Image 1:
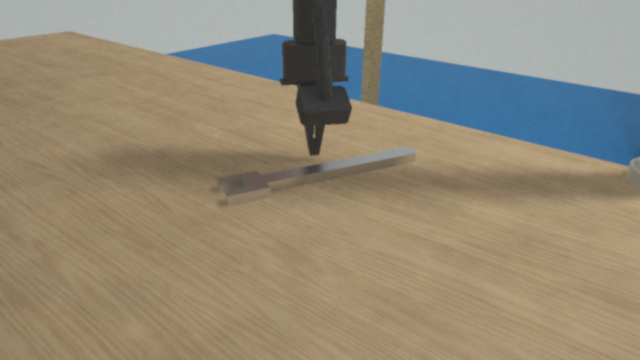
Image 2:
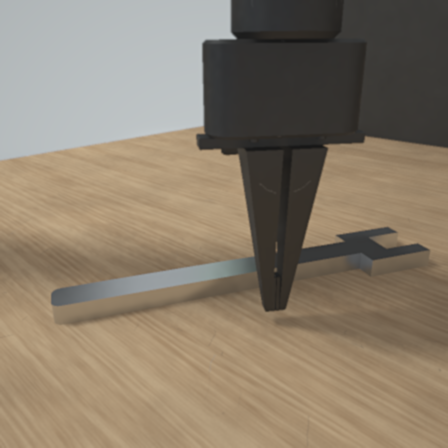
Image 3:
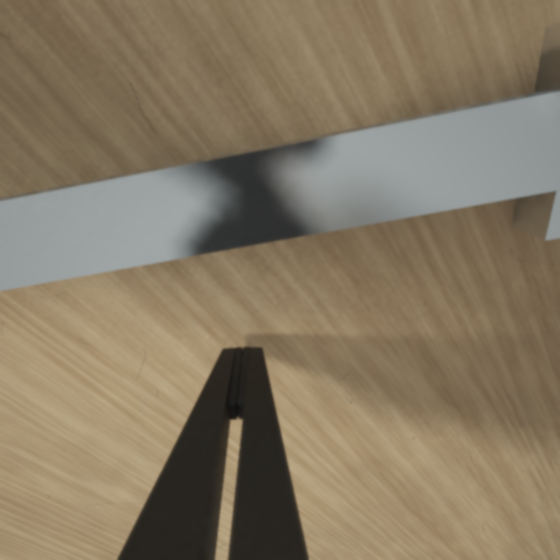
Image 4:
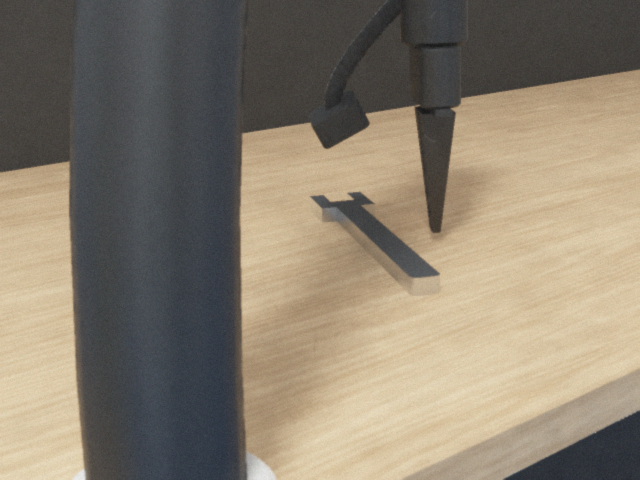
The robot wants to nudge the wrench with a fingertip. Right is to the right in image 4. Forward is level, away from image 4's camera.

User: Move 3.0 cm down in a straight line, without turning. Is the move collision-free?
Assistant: No
